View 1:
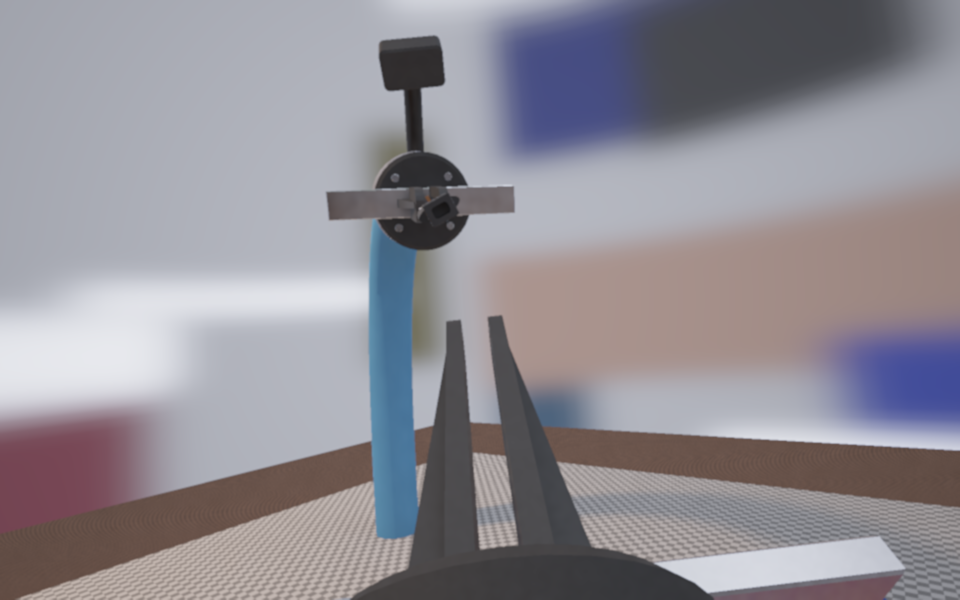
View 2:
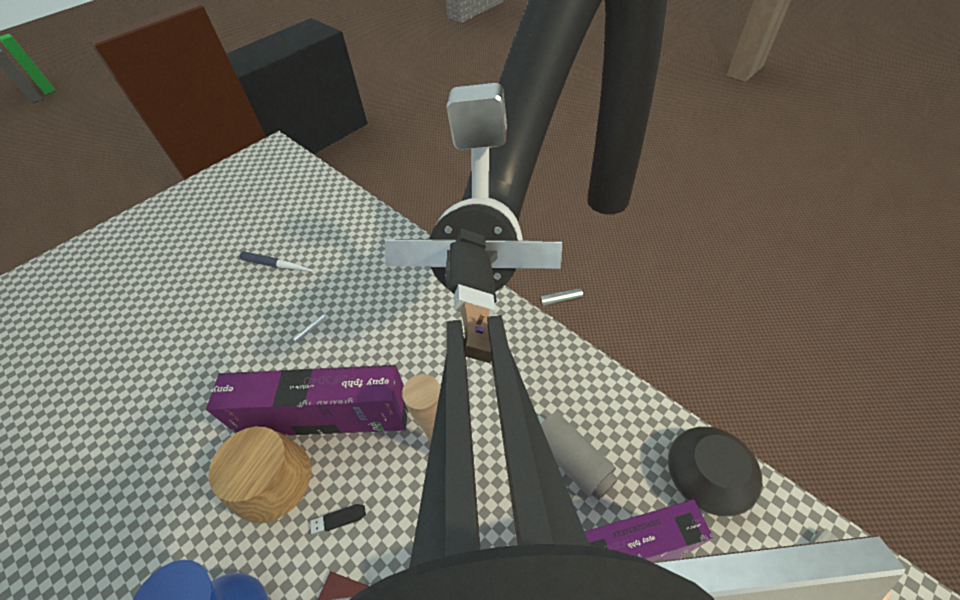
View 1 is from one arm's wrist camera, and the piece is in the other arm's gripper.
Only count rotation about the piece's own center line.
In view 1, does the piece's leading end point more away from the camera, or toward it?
toward

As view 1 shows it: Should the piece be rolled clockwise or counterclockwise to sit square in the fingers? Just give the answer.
clockwise

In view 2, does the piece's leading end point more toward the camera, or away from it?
away
